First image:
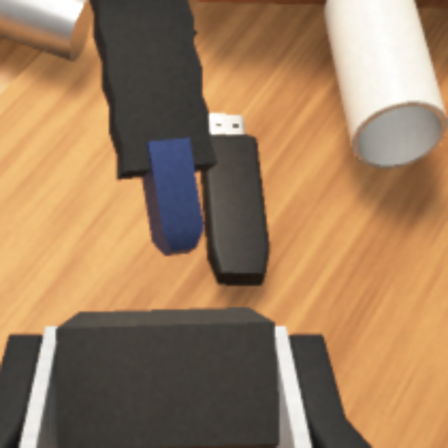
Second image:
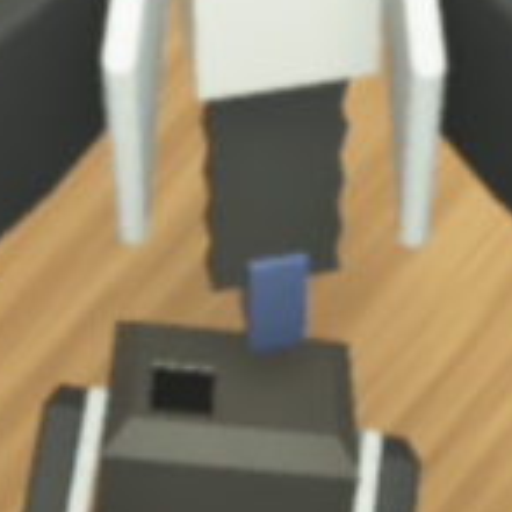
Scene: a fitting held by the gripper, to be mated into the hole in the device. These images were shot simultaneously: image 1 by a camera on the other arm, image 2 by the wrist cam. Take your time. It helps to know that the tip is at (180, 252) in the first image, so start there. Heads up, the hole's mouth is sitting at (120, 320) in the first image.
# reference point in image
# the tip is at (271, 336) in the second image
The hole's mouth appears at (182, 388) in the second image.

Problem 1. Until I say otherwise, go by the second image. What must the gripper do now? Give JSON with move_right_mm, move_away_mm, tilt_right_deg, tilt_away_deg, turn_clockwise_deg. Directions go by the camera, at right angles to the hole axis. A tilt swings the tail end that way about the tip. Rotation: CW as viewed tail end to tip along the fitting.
{"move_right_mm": -7.4, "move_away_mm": -0.3, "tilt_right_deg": 7, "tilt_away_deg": 10, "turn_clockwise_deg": 13}

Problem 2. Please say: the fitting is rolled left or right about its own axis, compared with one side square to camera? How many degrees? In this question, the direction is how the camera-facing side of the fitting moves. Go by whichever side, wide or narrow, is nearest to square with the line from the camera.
13 deg right
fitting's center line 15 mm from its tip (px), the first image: (159, 127)
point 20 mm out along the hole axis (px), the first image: (115, 160)
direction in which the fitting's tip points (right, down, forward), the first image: [0.16, 0.99, 0.01]
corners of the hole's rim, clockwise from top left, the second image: (154, 364), (213, 369), (212, 414), (151, 408)
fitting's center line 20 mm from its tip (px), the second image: (273, 185)
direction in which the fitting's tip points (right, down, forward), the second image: [0.00, 0.82, 0.57]
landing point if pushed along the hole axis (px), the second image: (260, 400)
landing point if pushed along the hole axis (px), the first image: (183, 317)

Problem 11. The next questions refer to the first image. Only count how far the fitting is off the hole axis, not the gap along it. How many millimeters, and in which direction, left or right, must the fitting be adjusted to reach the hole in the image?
7.4 mm, left

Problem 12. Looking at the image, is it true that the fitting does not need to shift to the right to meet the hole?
Yes

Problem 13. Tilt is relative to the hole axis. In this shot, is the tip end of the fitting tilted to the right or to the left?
It's tilted to the right.

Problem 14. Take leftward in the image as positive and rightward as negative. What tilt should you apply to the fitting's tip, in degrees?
7°
